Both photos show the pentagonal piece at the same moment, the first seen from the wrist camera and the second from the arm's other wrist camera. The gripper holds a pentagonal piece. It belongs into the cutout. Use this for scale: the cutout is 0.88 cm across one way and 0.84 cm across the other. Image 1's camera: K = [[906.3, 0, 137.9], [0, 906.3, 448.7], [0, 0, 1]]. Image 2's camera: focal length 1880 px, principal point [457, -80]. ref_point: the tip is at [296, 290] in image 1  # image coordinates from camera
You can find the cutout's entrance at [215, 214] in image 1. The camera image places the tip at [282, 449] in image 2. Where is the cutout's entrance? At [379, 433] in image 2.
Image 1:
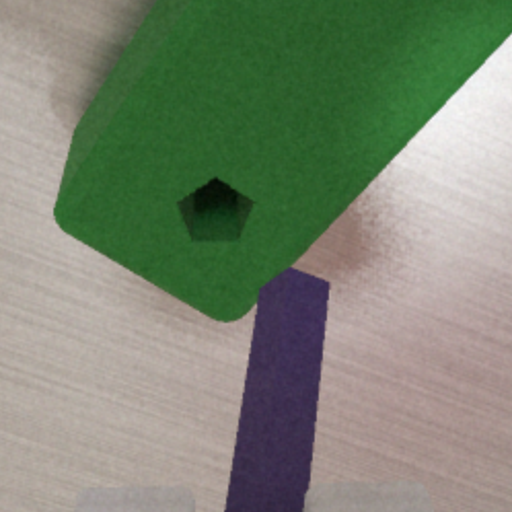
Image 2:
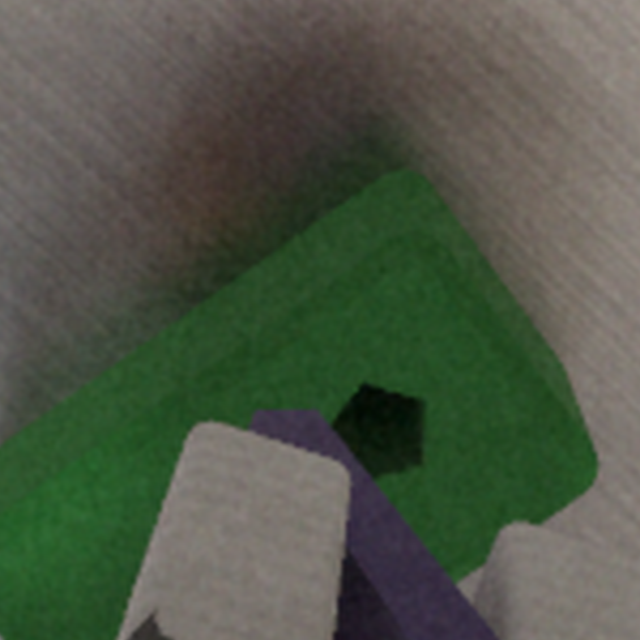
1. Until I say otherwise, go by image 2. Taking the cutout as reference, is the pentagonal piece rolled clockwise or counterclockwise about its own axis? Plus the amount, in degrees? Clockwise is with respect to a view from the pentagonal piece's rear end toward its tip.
14° counterclockwise
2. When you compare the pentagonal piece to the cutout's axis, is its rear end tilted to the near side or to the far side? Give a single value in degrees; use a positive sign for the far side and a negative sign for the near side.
-8
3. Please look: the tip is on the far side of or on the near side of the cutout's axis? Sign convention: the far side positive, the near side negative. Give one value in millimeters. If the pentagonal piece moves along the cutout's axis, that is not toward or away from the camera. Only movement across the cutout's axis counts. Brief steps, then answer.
Image 2: tip at [282, 449], cutout at [379, 433]
Image 1: tip at [296, 290], cutout at [215, 214]
Let g be the gap along the axis, d the offset away from image 2's camera, and s the offset to the right in image 2
s ≈ -7.7 mm
In image 2 it looks 0.3 mm out along the axis: 0.39 g + 0.92 d + 0.06 s = 0.3
In image 1 it looks 7.8 mm out along the axis: 0.51 g - 0.8 d + 0.31 s = 7.8
Solving: g = 12.8 mm, d = -4.6 mm
=> -4.6
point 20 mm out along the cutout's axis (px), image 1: [213, 320]
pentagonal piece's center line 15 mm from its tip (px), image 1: [282, 402]
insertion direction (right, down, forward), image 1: [0.07, -0.71, 0.70]
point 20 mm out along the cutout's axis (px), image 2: [390, 544]
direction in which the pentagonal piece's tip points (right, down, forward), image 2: [-0.26, 0.01, 0.96]
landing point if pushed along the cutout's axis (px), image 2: [284, 386]
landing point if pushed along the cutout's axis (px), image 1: [291, 226]
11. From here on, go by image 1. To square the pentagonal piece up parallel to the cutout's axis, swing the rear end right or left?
right
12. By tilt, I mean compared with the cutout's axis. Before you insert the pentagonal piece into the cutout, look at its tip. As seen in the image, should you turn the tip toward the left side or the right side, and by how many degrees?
The left side, 8 degrees
